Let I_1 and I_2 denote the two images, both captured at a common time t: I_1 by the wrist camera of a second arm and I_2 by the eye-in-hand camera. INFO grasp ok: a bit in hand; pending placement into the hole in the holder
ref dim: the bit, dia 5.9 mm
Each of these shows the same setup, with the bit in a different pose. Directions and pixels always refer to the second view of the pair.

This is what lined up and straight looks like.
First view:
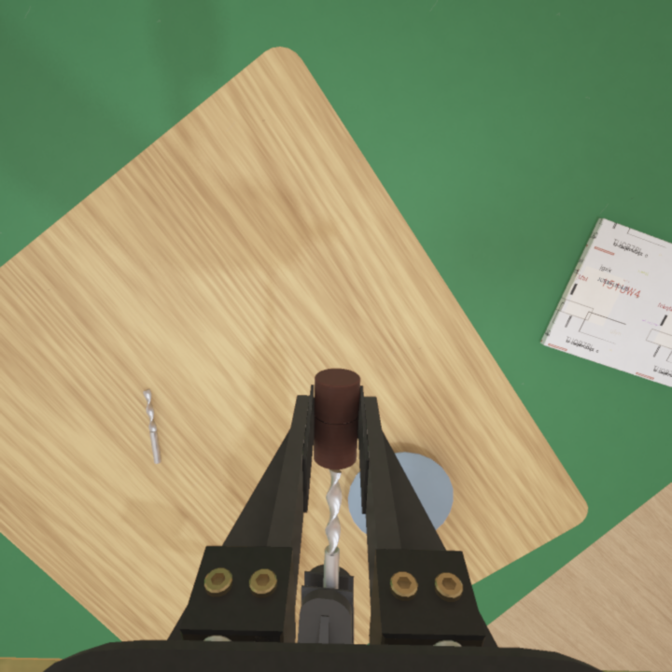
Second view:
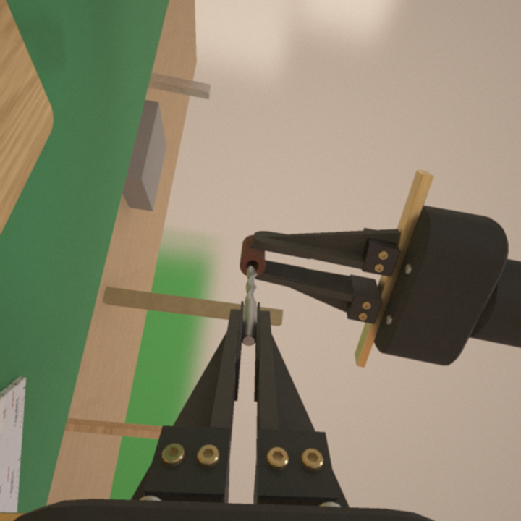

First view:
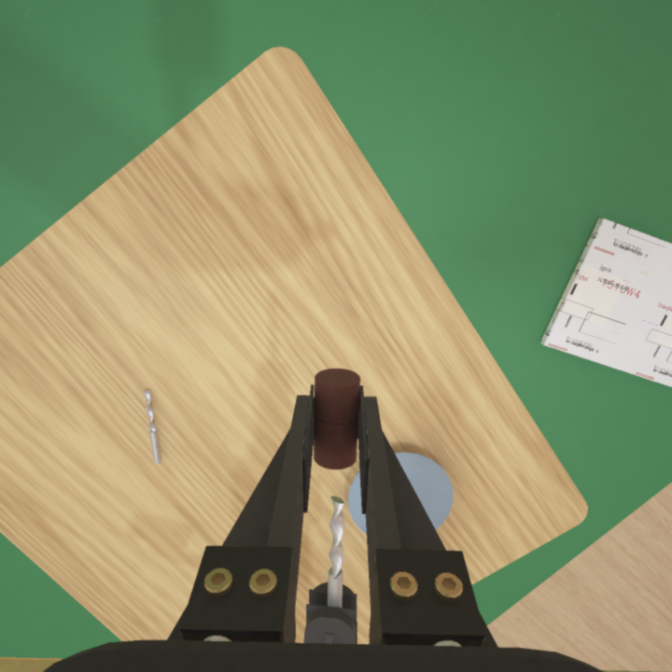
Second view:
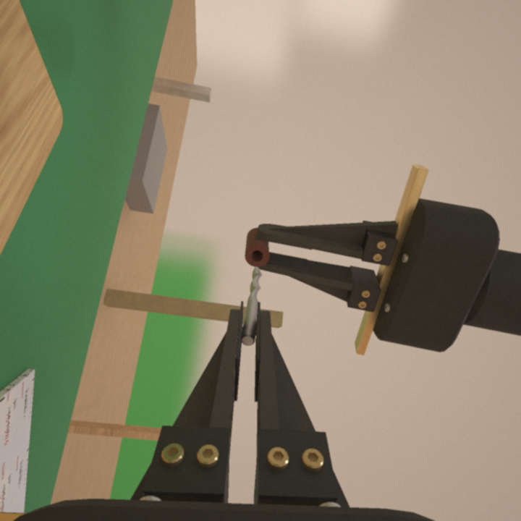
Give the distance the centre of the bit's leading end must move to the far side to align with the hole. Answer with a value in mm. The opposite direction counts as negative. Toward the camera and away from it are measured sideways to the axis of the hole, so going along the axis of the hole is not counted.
-1
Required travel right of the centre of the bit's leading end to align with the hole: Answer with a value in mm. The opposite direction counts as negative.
-1
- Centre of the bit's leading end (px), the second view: (257, 270)

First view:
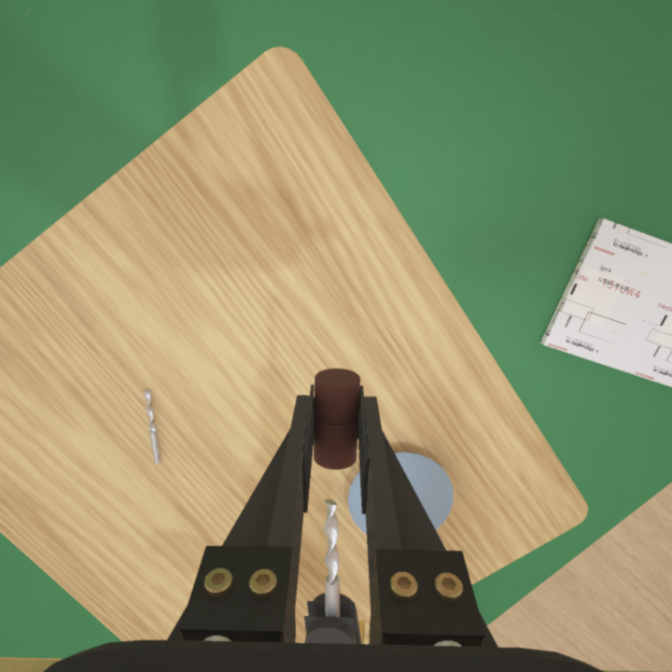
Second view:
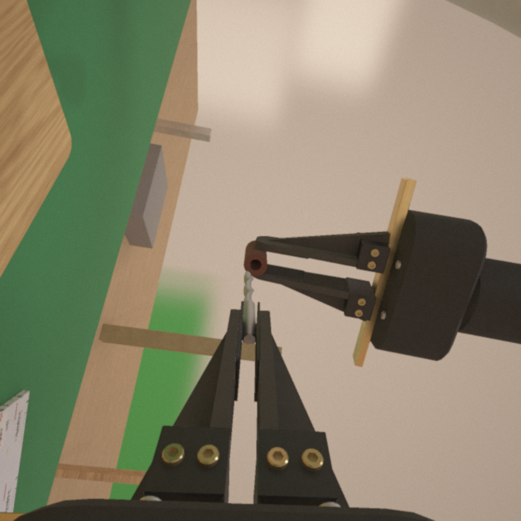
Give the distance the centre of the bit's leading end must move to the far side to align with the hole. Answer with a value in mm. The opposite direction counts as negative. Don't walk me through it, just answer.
1
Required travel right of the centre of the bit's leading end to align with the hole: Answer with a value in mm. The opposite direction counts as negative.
4
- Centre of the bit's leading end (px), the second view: (248, 275)

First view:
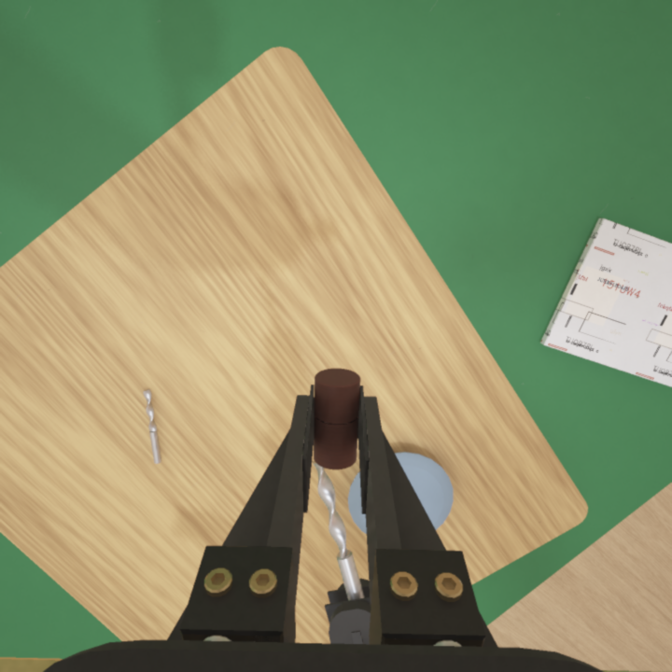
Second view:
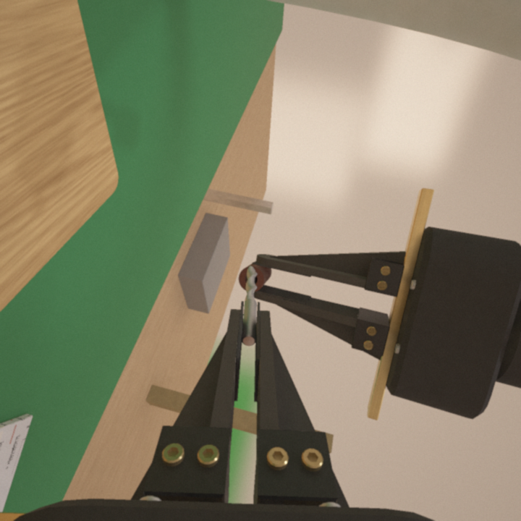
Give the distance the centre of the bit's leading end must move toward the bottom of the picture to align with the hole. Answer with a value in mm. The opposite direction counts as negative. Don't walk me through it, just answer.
6
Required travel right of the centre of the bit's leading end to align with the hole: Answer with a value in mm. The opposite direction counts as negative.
-1
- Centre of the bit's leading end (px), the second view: (252, 270)
